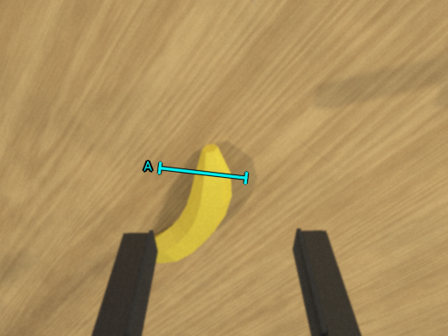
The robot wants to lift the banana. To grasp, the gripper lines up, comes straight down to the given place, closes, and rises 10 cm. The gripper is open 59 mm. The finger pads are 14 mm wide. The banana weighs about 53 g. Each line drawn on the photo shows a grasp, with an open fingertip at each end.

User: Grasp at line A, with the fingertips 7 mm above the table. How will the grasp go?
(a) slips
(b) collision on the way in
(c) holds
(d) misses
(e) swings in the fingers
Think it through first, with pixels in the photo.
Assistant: Open fingertips: [159, 168] and [246, 177]
Way in: clear.
The fingers overlap it by 16 mm from their tips.
Width at the pads: 26 mm
Once gripped, the pads press on it about 10° from head-on.
Weight: about 53 g
Center of mass: [191, 221], 46 mm horizontally from the middle of where it's gripped
The pads can hold that.
Answer: c
